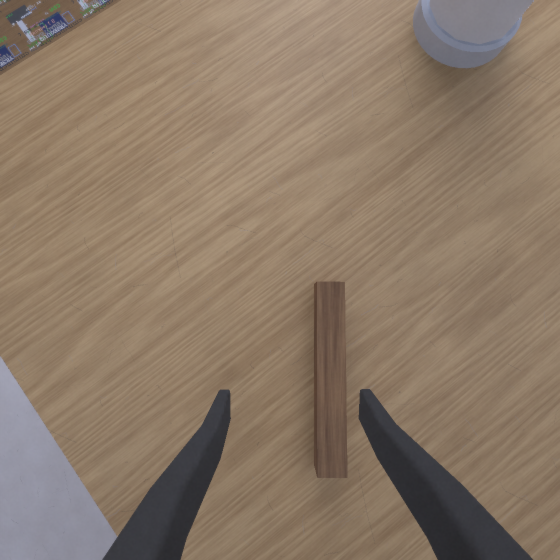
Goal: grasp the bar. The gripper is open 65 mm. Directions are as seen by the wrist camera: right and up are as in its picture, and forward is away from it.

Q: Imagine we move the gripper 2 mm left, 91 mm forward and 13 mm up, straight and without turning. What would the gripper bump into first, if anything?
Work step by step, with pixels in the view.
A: Path of the gripper's tip: (295, 405) to (286, 342)
Height above the table: 91 mm to 2 mm
After 73 mm, a finger hits the bar at (337, 362).
Answer: The bar

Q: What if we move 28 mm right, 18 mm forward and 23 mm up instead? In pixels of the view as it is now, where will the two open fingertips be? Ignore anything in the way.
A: (284, 351) and (399, 351)

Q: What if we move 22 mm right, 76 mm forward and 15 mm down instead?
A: (275, 383) and (361, 383)
